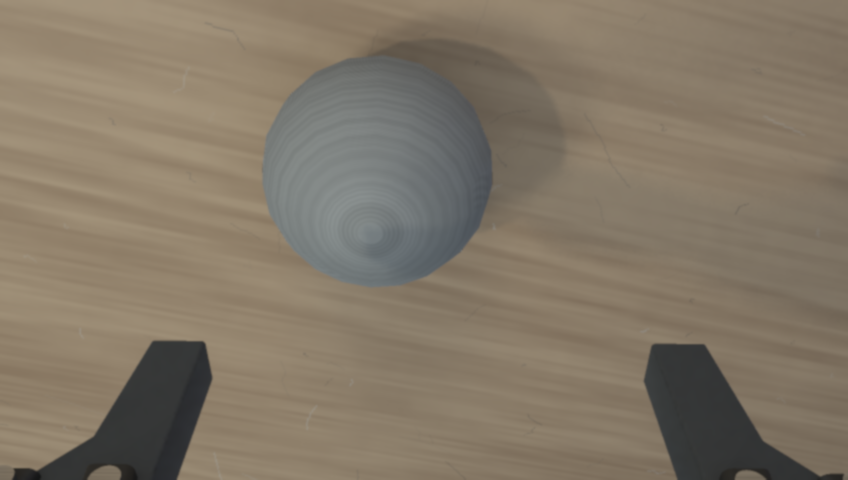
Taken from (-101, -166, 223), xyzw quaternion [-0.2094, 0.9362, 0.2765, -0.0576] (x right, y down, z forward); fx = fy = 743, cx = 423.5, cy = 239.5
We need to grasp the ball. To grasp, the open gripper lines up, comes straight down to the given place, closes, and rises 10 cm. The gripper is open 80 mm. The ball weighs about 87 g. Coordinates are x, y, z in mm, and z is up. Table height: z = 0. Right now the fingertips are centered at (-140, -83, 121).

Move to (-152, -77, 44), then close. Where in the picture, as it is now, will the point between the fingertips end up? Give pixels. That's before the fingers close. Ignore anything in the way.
(461, 204)

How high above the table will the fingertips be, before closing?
44 mm

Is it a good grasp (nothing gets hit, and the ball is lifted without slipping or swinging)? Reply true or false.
false

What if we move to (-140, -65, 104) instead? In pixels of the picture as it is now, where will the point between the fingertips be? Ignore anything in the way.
(392, 366)

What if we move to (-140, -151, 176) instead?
(818, 247)

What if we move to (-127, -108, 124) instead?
(425, 243)

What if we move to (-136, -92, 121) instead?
(433, 320)

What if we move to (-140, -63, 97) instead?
(393, 350)

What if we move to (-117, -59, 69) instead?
(308, 256)

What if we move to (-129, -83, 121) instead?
(375, 343)

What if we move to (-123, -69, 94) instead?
(334, 295)
